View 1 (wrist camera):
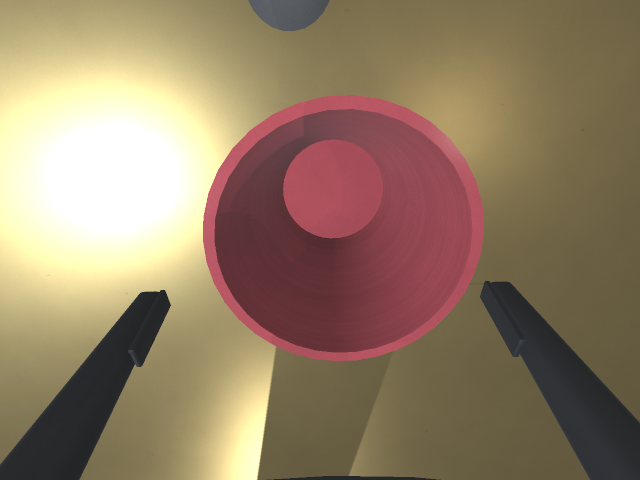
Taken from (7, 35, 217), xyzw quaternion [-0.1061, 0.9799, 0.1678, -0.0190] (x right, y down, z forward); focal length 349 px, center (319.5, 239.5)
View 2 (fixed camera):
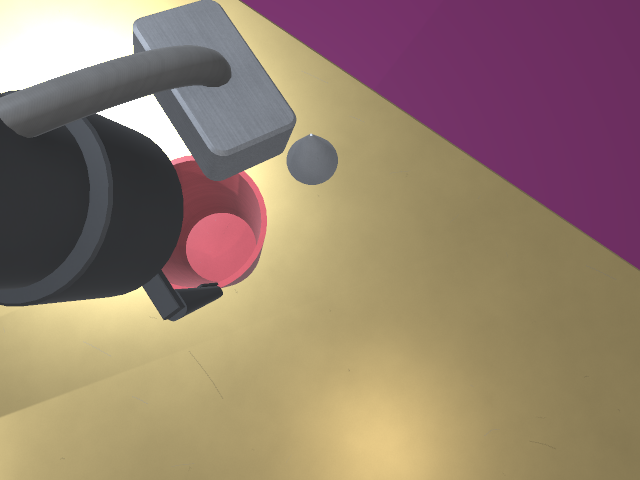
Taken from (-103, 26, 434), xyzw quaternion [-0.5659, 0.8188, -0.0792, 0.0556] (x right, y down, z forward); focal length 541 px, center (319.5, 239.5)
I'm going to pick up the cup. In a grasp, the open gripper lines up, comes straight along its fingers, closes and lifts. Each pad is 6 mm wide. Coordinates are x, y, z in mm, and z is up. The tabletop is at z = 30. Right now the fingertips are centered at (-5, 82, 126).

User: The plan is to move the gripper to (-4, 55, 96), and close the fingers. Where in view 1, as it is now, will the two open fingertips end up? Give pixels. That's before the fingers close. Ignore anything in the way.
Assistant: (206, 186) and (471, 178)

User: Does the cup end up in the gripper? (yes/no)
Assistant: yes

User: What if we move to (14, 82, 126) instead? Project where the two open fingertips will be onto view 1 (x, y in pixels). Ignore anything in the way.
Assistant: (105, 285) and (422, 276)

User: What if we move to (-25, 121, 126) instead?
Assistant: (221, 409) and (496, 402)

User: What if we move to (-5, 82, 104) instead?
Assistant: (194, 266) and (454, 259)

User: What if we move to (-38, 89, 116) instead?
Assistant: (279, 318) and (554, 311)

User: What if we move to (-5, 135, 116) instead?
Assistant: (169, 406) and (417, 400)

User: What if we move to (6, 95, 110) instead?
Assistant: (153, 300) and (418, 293)

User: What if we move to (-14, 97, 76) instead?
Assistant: (232, 275) and (439, 269)

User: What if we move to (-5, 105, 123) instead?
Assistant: (167, 353) and (451, 346)
